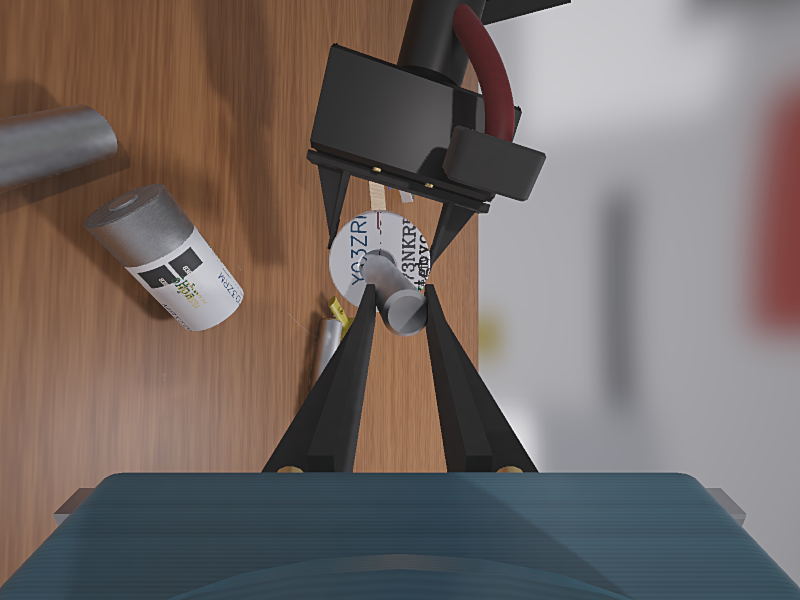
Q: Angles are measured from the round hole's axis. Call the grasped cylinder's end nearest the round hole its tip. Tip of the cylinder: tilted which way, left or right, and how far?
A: 7° to the left

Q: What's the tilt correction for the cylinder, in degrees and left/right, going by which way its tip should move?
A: 7° right

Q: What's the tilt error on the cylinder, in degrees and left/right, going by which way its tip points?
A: 7° left

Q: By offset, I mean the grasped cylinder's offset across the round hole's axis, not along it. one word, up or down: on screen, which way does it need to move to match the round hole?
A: down
